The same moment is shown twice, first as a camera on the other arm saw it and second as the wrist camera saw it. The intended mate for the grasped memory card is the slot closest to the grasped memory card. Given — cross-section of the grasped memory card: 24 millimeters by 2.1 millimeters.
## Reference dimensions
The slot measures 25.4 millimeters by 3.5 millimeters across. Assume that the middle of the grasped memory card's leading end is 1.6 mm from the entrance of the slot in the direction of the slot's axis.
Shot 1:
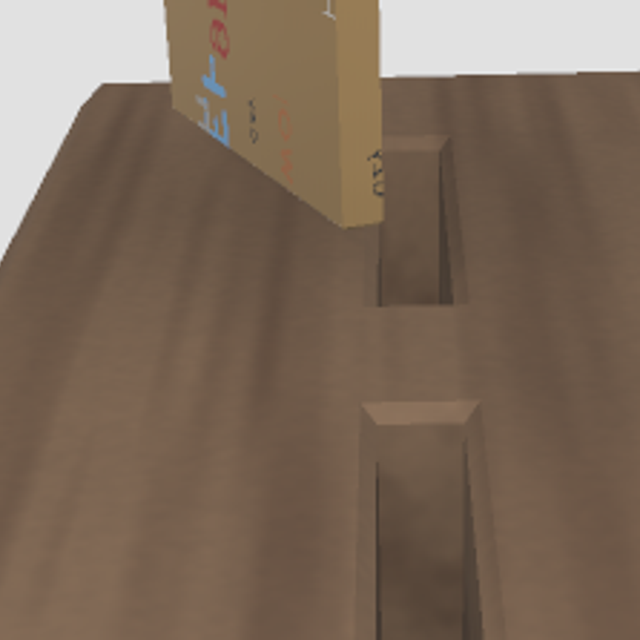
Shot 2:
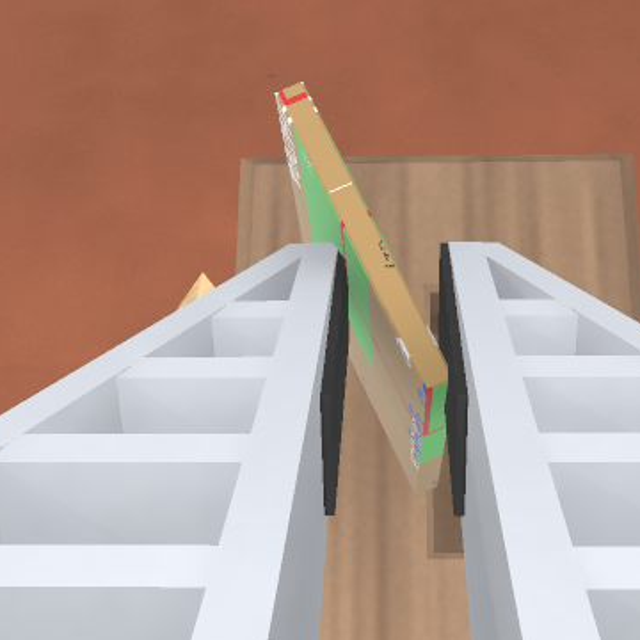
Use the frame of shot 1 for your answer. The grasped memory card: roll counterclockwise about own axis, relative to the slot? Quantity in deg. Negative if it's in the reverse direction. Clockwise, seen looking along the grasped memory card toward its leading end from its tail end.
25
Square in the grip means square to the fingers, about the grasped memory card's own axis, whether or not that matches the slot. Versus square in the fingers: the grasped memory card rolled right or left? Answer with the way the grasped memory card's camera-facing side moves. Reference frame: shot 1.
Right
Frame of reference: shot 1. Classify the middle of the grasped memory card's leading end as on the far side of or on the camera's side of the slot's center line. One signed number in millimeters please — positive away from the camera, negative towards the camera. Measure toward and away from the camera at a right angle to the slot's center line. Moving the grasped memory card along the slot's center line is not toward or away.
4
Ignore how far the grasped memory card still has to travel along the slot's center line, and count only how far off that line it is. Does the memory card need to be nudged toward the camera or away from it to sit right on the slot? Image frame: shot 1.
Toward it
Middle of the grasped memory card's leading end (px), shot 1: [268, 162]
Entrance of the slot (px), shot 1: [412, 210]
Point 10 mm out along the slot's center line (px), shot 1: [410, 3]
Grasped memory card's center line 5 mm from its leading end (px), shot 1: [262, 63]
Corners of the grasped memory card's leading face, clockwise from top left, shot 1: [172, 110], [207, 105], [383, 225], [342, 232]
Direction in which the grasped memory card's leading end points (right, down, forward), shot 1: [0.03, 0.83, 0.56]
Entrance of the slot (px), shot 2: [450, 415]
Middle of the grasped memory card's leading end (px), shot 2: [370, 376]
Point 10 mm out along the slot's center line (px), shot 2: [456, 383]
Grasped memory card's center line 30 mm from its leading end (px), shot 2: [361, 240]
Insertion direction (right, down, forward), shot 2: [0.04, 0.32, 0.95]
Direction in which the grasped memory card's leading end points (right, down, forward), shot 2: [0.04, 0.32, 0.95]
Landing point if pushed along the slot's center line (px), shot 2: [371, 381]
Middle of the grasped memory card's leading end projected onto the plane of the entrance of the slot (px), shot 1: [269, 193]
